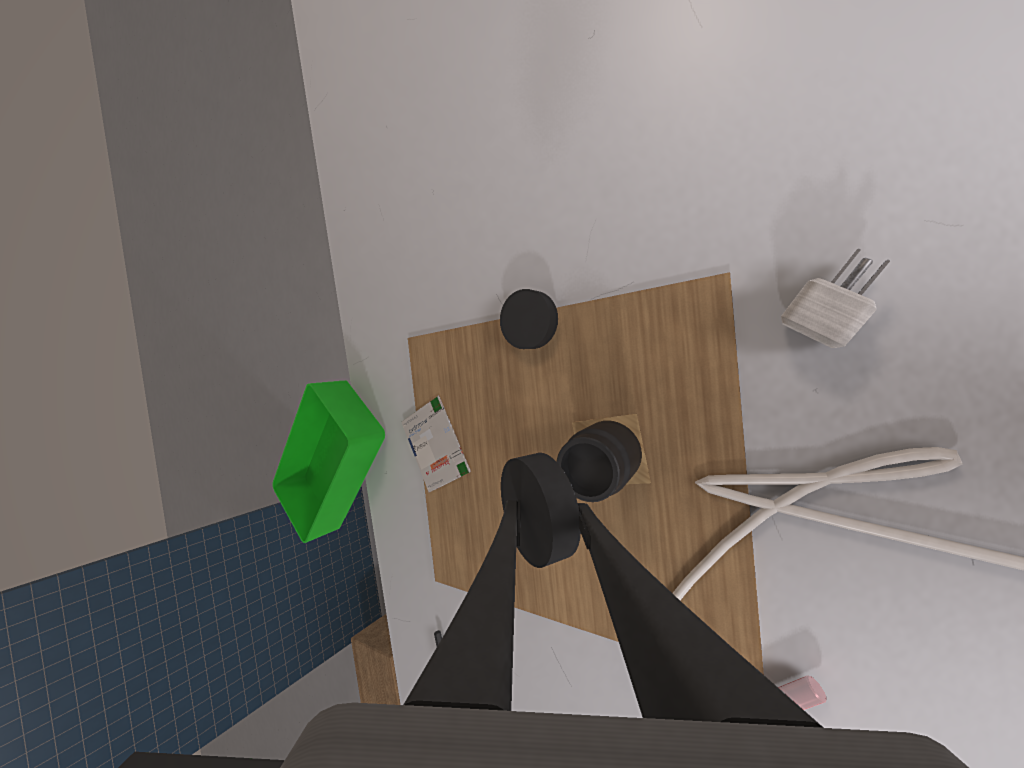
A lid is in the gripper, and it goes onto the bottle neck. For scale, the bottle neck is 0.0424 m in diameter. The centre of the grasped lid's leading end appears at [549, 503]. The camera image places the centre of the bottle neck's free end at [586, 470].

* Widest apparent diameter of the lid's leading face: 109 px
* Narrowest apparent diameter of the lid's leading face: 49 px
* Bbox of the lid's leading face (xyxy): [524, 452, 581, 557]
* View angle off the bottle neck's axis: 25.5°
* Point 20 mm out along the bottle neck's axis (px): [574, 479]
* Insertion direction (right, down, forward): [0.50, -0.07, 0.86]
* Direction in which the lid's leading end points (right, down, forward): [0.89, -0.11, 0.44]
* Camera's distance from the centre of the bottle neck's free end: 25.6 cm
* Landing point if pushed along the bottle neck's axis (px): [597, 464]
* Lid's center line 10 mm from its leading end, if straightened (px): [540, 511]
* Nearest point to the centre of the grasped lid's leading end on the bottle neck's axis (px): [535, 510]

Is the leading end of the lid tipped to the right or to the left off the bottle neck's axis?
Right

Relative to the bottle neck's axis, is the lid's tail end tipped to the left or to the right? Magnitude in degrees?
Left, 32.8°

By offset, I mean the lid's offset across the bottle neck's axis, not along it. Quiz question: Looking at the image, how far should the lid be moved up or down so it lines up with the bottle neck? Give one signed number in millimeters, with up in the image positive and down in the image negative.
-5 mm

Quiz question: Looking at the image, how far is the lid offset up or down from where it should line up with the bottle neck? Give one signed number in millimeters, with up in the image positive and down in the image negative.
+5 mm

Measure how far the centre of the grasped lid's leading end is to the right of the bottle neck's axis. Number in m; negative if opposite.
0.008

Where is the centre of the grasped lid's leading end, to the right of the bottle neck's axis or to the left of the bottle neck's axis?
Right
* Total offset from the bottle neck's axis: 0.009 m
